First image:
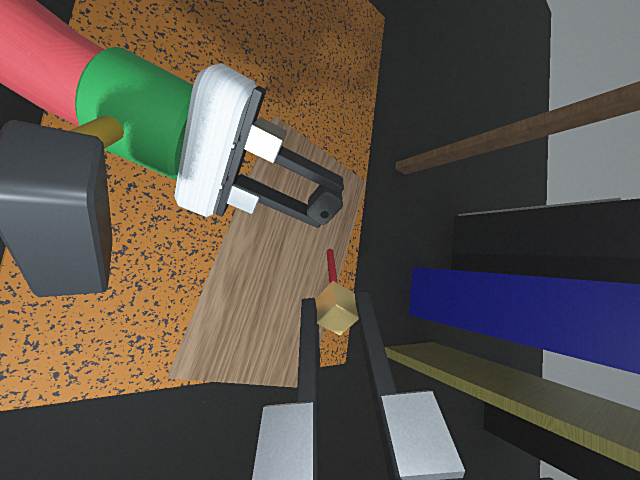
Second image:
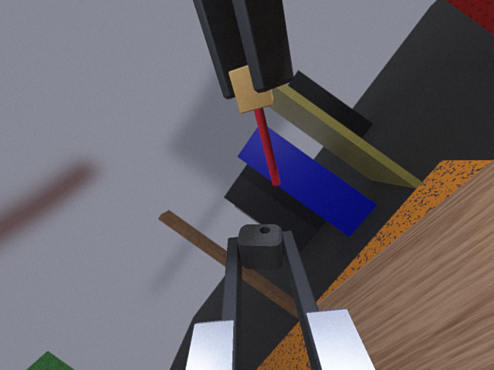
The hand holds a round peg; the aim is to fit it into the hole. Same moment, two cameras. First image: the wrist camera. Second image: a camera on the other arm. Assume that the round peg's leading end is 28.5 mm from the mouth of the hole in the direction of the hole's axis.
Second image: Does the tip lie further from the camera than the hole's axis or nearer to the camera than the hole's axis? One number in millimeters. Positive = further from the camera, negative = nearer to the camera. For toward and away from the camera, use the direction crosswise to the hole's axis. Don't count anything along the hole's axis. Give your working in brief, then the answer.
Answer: The second image: tip at [276, 183], hole at [264, 229]
The first image: tip at [329, 251], hole at [324, 215]
Let g be the gap along the axis, d the offset away from the second image's camera, and s the offset to the right in the second image
s ≈ 10.2 mm
In the second image it looks 28.8 mm out along the axis: 0.76 g + 0.65 d - 0.03 s = 28.8
In the first image it looks 4.1 mm across the axis (right is positive): 0.84 d - 0.54 s = 4.1
Solving: g = 28.5 mm, d = 11.4 mm
So: +11.4

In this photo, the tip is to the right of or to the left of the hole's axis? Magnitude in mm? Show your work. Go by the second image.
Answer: Tip at [276, 183], hole at [264, 229]
Gap along the axis ≈ 28.5 mm
Pushed straight in, it lands at [278, 218]
Its miss has a component of 14.6 px to the right
Scale that way ≈ 1.43 px/mm
Offset = 14.6 / 1.43 = 10.2 mm
So: right, 10.2 mm

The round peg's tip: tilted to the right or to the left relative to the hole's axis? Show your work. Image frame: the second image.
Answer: Tip at [276, 183]
50 mm back along its center line: [257, 105]
If it were straight, that would be at [271, 102]
The difference has a component of 14.6 px to the left
At about 1.87 px/mm, that's 14.6 / 1.87 = 7.8 mm
Its tail end leans asin(7.8 / 50) = 9° that way, so its tip points to the right
So: right

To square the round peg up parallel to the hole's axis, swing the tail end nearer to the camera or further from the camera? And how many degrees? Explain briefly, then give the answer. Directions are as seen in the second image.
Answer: If it were straight, the round peg would be seen about 63° from end-on
It's seen about 60° from end-on
Its tail end leans 63 - 60 = 3° nearer to the camera, so its tip points further from the camera
So: further, 3°
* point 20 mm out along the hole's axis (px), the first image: [324, 229]
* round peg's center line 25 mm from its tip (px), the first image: [332, 271]
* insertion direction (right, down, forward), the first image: [0.02, -0.62, 0.78]
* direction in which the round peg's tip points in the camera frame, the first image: [-0.03, -0.50, 0.87]
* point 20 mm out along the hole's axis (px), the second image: [262, 205]
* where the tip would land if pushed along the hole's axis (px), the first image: [329, 229]
